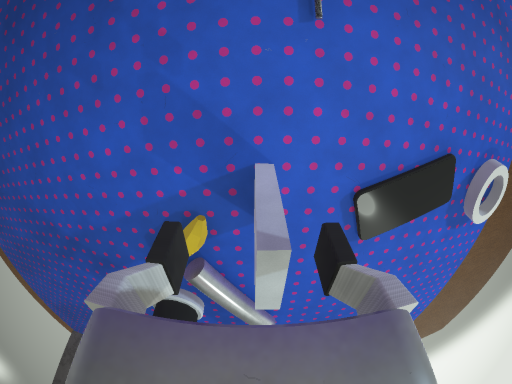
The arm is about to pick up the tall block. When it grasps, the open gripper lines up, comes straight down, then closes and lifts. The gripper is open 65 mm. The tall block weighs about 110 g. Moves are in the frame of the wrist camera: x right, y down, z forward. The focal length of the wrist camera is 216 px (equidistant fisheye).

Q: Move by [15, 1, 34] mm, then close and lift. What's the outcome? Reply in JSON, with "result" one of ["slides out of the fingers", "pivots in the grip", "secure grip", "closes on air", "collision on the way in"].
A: {"result": "secure grip"}
